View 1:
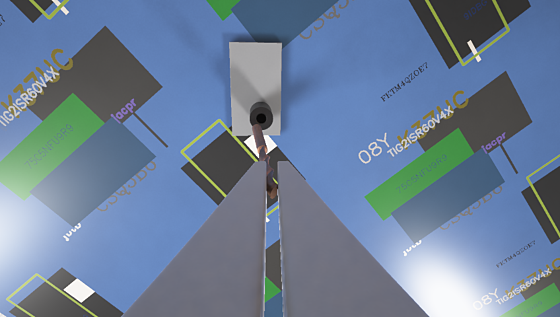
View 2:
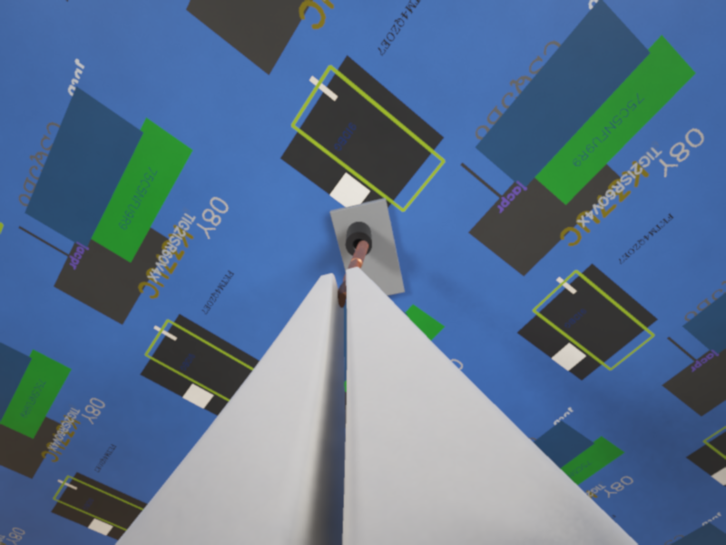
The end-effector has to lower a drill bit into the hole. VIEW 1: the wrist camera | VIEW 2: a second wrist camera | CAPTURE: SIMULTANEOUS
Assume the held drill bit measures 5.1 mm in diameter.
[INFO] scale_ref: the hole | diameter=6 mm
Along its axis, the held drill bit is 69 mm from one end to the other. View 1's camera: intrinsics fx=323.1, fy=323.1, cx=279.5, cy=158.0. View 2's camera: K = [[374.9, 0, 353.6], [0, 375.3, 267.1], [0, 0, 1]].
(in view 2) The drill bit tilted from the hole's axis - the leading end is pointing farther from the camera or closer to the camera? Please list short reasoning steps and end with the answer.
If it were straight, the drill bit would be seen about 20° from end-on
It's seen about 15° from end-on
Its rear end leans 20 - 15 = 5° closer to the camera, so its leading end points farther from the camera
Answer: Farther
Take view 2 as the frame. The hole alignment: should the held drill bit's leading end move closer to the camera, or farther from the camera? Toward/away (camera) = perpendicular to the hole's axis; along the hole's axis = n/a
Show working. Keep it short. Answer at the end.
View 2: leading end at (363, 245), hole at (358, 244)
View 1: leading end at (256, 128), hole at (261, 118)
Let g be the gap along the axis, d the offset away from view 2's camera, and s the offset to the right in view 2
s ≈ 2.3 mm
In view 2 it looks 0.3 mm out along the axis: 0.33 g + 0.94 d - 0.02 s = 0.3
In view 1 it looks 4.8 mm out along the axis: 0.21 g - 0.93 d - 0.31 s = 4.8
Solving: g = 10.9 mm, d = -3.5 mm
Answer: Farther
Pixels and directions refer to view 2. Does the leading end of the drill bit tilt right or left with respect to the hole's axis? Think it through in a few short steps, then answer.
Leading end at (363, 245)
50 mm back along its center line: (349, 280)
If it were straight, that would be at (364, 292)
The difference has a component of 14.5 px left
At about 2.78 px/mm, that's 14.5 / 2.78 = 5.2 mm
Its rear end leans asin(5.2 / 50) = 6° that way, so its leading end points right
Answer: Right
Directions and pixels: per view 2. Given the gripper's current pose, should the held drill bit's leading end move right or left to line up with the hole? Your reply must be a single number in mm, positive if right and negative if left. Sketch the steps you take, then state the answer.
Leading end at (363, 245), hole at (358, 244)
Gap along the axis ≈ 11.0 mm
Pushed straight in, it lands at (363, 238)
Its miss has a component of 4.4 px right
Scale that way ≈ 1.95 px/mm
Offset = 4.4 / 1.95 = 2.3 mm
Answer: -2.3
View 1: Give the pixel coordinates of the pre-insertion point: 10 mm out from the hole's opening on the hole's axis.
(261, 122)
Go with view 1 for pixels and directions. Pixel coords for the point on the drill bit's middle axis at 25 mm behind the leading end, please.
(261, 145)
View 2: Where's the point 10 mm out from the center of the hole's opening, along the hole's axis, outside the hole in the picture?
(358, 251)
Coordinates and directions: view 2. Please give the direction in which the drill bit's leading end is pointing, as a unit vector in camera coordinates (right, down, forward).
[0.12, -0.30, 0.95]
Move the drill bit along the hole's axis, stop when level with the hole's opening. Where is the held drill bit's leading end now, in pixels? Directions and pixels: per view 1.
(256, 123)
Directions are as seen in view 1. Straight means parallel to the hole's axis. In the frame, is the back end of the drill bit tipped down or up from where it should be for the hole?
down
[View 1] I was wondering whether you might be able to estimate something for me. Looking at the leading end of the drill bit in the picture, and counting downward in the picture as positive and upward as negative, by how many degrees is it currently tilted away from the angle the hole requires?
-6°
